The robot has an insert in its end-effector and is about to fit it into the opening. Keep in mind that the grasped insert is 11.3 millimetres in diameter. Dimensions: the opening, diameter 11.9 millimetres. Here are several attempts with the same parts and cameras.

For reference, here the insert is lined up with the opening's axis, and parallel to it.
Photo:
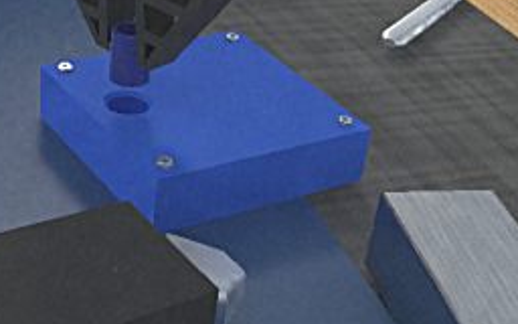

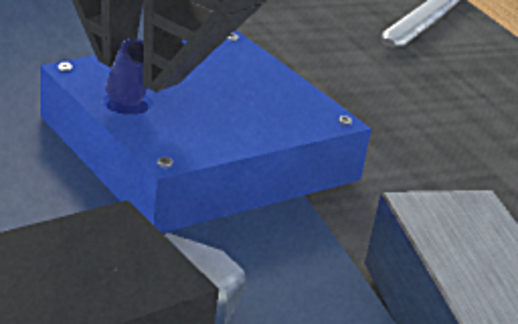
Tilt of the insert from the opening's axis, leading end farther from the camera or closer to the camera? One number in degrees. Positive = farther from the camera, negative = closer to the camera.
15.6
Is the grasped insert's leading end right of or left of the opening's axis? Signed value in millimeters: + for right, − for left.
-1.2
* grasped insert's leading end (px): (124, 90)
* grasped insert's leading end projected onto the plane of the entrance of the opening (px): (123, 103)

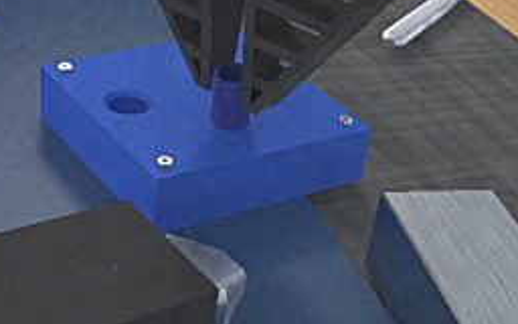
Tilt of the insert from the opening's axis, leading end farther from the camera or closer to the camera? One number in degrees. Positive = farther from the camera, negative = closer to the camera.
8.9
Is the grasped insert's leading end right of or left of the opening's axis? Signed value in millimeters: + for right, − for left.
29.0
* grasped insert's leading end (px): (231, 118)
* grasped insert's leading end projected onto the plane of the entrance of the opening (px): (230, 125)

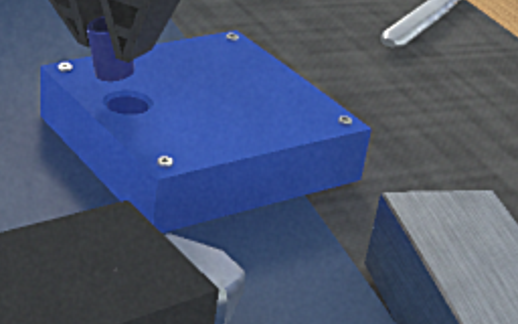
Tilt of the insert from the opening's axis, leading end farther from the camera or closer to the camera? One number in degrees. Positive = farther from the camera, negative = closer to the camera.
1.8
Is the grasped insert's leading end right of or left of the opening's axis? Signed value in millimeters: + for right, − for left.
-4.1
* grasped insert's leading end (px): (114, 71)
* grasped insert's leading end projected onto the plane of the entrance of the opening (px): (113, 97)

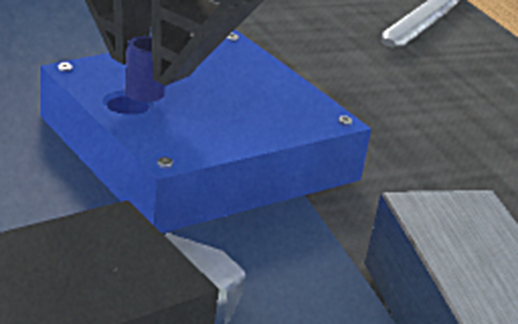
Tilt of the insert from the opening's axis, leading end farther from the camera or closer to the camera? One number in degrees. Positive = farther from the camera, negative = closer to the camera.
0.0
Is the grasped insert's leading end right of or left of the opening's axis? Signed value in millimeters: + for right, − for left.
4.5
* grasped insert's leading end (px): (144, 92)
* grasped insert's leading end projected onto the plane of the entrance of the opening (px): (144, 103)

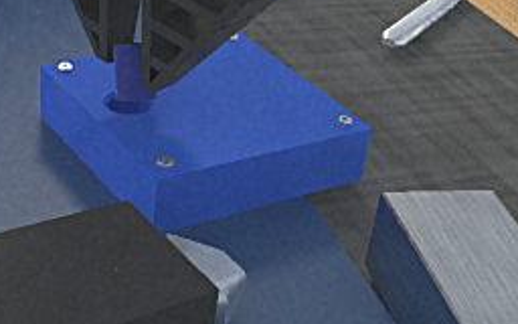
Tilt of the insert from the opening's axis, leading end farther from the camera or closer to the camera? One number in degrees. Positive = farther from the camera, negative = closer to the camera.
-19.6
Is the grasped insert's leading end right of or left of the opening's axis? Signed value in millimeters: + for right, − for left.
2.3
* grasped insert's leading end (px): (136, 98)
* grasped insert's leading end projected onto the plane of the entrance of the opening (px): (135, 109)

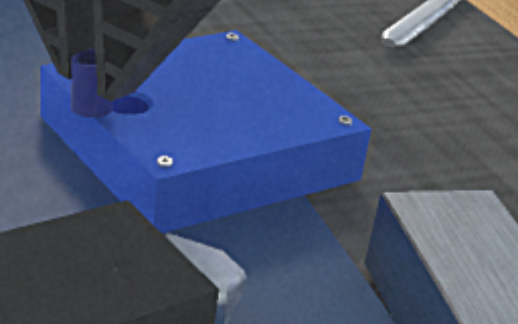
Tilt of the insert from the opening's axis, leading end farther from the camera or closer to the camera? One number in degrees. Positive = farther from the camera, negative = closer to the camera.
0.0
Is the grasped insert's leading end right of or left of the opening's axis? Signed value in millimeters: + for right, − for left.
-10.1
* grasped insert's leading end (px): (91, 107)
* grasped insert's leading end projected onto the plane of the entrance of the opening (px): (91, 116)

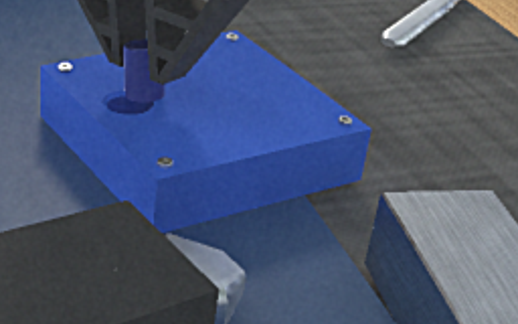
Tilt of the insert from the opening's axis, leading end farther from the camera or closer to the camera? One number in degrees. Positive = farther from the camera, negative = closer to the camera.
-6.8
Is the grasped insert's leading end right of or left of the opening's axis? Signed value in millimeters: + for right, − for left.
4.7
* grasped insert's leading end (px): (145, 95)
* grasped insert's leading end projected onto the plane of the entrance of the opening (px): (144, 98)
